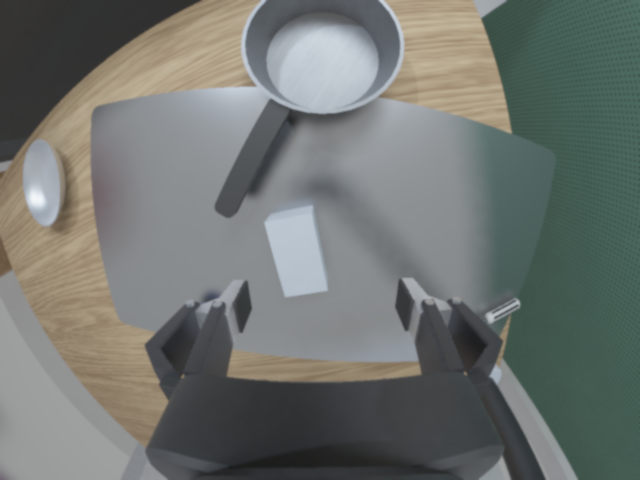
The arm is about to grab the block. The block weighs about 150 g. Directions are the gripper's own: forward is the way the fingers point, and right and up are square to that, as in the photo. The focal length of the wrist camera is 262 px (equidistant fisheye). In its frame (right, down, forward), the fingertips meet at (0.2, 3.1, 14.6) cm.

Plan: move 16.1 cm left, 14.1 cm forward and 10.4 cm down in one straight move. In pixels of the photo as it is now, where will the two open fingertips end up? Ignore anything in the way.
(175, 301) and (230, 305)

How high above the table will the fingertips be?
2.5 cm

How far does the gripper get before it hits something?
All the way

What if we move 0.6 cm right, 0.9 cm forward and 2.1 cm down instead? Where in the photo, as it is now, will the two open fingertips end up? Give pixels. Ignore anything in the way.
(267, 315) and (398, 312)

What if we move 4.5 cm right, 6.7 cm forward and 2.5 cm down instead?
(325, 278) and (422, 275)

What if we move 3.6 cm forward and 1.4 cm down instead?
(264, 285) and (381, 284)

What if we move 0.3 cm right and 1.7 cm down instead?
(258, 318) and (397, 316)

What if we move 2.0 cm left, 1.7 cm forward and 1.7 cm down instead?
(232, 302) and (358, 302)

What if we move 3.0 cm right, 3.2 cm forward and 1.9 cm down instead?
(305, 294) and (420, 290)

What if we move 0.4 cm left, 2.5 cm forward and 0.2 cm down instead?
(253, 277) and (380, 276)

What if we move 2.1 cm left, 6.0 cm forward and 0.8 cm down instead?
(244, 264) and (350, 263)
